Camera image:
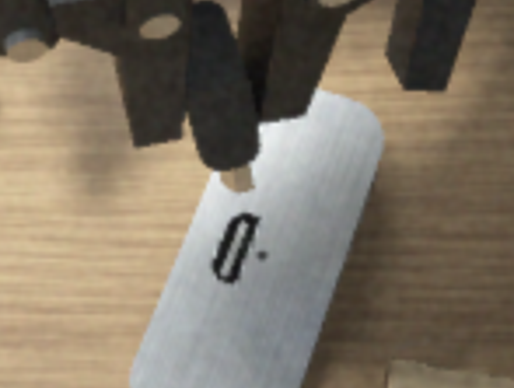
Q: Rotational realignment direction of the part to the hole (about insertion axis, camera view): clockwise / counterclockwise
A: clockwise
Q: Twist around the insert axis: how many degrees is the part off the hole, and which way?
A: 34°, counterclockwise
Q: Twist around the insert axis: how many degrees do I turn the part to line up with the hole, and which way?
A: 34°, clockwise
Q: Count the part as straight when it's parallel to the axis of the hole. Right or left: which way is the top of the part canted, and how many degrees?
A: Left, 7 degrees
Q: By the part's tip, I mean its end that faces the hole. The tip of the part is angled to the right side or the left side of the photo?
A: It is angled to the right side.
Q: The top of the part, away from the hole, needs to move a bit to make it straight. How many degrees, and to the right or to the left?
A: 7° to the right
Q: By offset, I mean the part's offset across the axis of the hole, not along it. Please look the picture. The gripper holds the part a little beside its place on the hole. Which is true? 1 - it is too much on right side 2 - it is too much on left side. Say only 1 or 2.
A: 2
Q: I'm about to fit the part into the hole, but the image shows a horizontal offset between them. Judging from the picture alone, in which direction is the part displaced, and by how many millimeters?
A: Left, 1.0 mm.
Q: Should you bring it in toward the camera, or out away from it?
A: Out away from it
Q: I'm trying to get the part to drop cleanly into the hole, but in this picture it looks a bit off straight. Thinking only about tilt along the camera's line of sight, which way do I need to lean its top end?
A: Toward the camera
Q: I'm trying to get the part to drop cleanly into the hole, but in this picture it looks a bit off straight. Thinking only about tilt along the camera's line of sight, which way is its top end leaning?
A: Away from the camera
